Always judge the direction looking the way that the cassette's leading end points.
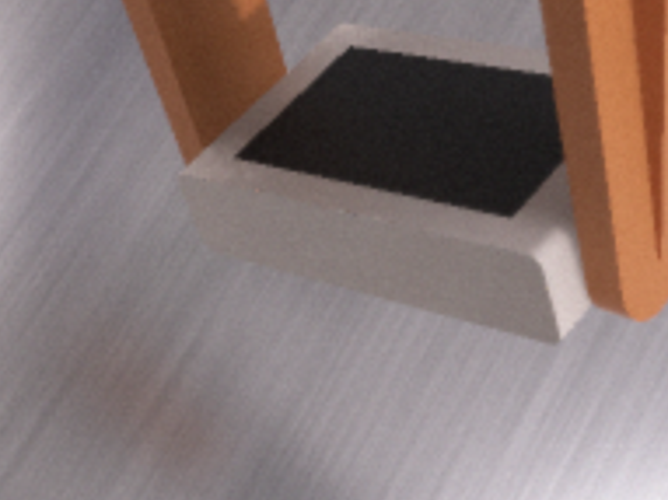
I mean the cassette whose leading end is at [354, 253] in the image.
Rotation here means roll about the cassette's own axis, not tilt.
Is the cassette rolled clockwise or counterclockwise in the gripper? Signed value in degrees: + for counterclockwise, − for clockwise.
-5

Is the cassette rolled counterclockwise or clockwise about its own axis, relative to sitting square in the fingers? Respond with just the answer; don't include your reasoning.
clockwise
